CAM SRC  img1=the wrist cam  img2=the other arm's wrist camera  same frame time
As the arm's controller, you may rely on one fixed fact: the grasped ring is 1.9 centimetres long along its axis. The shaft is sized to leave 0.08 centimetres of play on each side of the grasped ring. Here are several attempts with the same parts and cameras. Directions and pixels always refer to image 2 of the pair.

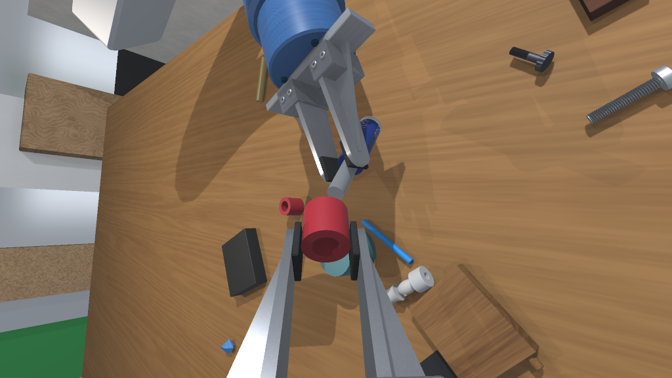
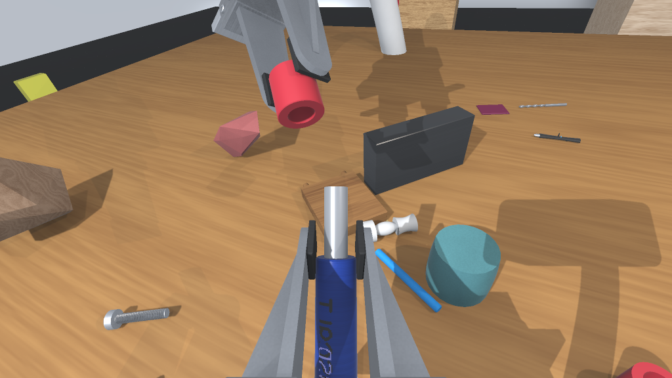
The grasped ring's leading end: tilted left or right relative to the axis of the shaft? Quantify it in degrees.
14° right
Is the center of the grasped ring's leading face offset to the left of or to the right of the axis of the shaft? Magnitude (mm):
13.9 mm left
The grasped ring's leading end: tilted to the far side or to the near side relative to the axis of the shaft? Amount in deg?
15° to the near side
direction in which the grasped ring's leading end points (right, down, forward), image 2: [0.25, 0.91, -0.32]
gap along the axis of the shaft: 28.0 mm

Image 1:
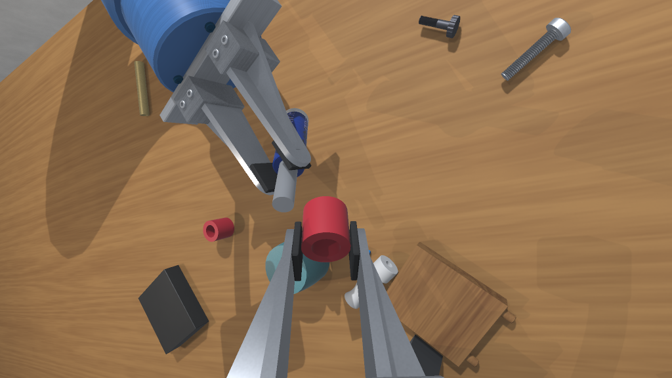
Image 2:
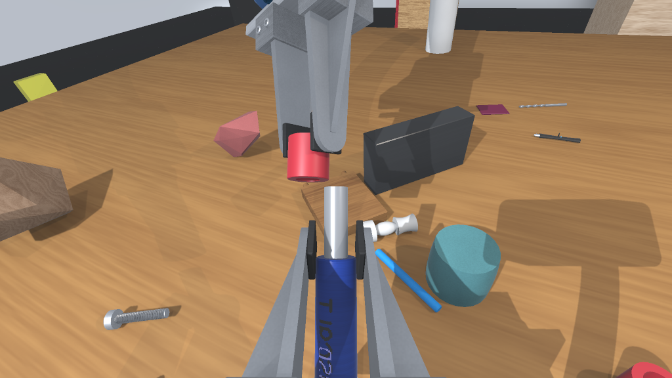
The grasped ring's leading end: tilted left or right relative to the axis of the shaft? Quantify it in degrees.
1° left
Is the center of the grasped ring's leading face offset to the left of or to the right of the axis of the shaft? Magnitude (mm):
12.0 mm left
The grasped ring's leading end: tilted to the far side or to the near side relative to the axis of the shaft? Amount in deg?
1° to the near side
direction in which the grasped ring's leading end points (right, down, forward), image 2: [-0.02, 0.99, -0.11]
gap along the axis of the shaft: 4.7 mm

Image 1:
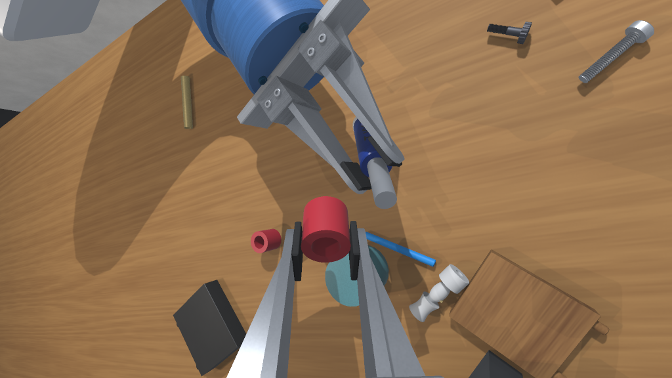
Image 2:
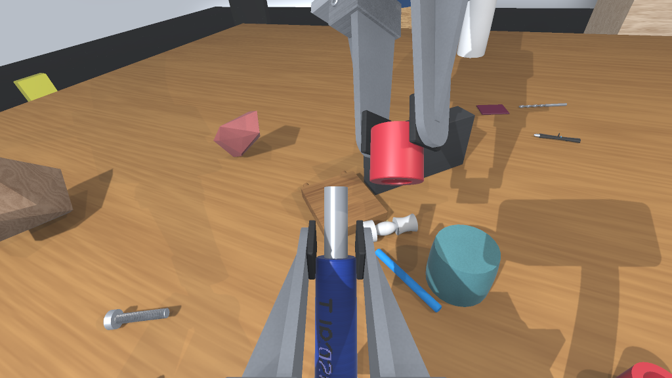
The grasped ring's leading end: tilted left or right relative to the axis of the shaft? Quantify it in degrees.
2° left
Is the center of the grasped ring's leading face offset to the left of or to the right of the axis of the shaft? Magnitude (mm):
22.8 mm right
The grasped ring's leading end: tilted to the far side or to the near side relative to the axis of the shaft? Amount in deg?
2° to the near side
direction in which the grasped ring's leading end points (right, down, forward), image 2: [-0.04, 0.99, -0.12]
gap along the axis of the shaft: 0.6 mm

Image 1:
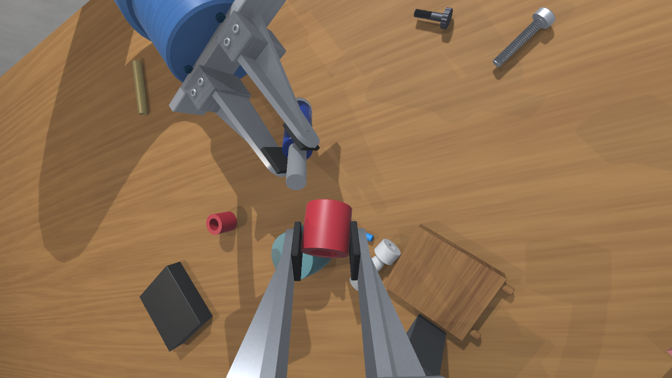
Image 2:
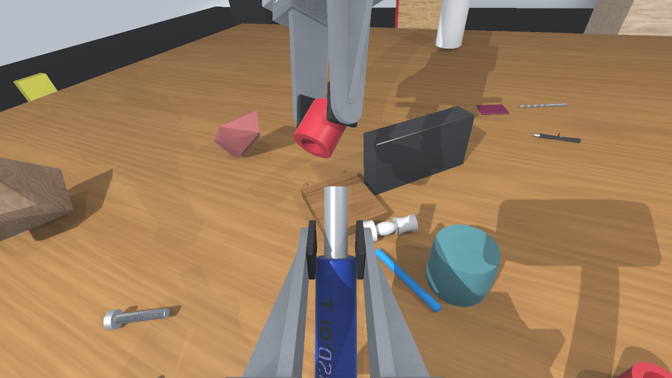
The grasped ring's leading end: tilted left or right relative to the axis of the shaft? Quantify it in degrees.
27° left
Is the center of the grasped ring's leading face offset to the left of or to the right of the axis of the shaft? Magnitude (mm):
10.3 mm left
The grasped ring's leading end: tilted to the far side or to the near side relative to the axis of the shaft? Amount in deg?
11° to the near side
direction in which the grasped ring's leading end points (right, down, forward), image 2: [-0.44, 0.86, -0.27]
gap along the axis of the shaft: 19.1 mm
